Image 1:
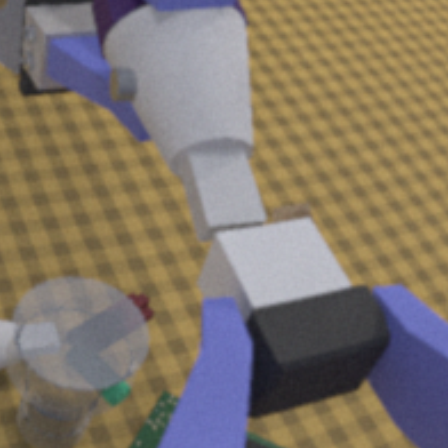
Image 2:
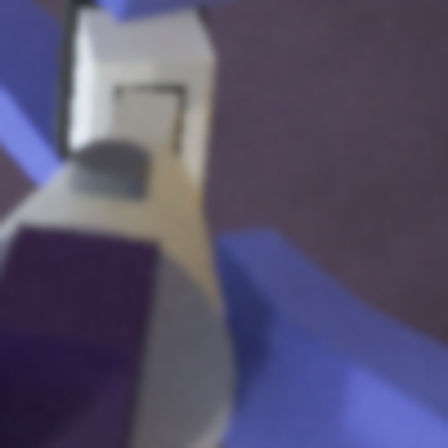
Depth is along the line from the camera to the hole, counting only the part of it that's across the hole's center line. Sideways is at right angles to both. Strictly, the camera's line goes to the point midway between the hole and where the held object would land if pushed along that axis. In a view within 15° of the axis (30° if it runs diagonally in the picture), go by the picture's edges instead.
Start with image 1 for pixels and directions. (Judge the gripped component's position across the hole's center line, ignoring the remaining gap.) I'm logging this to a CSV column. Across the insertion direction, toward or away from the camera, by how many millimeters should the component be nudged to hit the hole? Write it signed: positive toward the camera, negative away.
-2
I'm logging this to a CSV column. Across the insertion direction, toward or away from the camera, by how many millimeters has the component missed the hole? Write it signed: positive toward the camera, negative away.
2
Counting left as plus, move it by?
-2 mm
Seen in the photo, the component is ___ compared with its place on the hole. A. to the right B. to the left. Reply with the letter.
B
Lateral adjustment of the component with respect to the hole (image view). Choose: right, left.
Right
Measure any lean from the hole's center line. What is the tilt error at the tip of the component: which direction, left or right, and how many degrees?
Left, 10°
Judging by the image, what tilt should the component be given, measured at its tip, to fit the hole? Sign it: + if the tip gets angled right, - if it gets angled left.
10°
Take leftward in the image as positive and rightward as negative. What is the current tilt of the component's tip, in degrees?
10°
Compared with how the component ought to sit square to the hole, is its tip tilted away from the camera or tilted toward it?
Away from the camera
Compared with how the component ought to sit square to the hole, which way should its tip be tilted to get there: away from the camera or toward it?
Toward it
